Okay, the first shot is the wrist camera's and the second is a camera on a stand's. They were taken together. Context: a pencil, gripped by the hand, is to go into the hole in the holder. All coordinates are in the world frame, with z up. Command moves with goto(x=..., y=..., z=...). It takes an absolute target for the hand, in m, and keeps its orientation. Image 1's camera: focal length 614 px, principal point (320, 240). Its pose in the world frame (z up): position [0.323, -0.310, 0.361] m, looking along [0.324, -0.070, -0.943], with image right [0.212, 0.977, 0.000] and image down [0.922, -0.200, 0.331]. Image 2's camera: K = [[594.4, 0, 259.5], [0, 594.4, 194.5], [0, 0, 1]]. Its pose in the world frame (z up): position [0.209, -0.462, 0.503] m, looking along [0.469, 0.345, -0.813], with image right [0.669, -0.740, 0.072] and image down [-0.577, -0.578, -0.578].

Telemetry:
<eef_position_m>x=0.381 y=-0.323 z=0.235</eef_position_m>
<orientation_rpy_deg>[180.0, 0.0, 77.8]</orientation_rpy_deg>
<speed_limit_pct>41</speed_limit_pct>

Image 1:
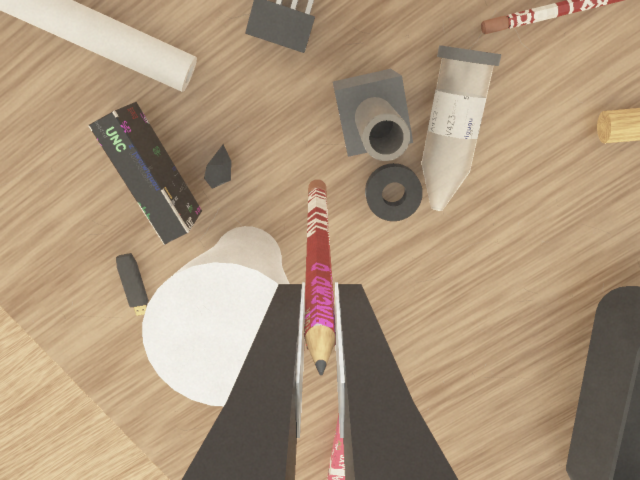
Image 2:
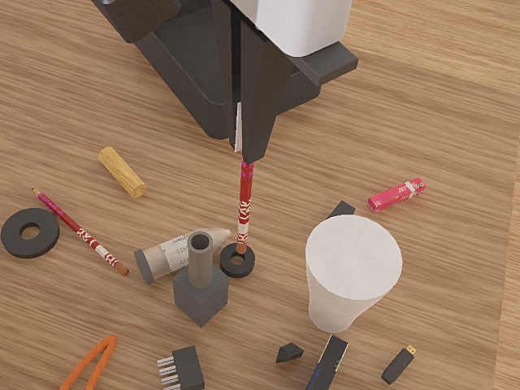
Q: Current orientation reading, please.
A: [180.0, 0.0, 77.8]
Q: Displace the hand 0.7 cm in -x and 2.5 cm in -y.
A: goto(x=0.374, y=-0.348, z=0.235)
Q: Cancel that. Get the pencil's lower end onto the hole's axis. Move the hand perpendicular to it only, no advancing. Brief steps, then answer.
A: Now at x=0.381 y=-0.323 z=0.235
Move by x=-0.012 y=0.032 z=0.000
x: 0.381 - 0.012 = 0.369
y: -0.323 + 0.032 = -0.291
z: 0.235 + 0.000 = 0.235
Answer: goto(x=0.369, y=-0.291, z=0.235)
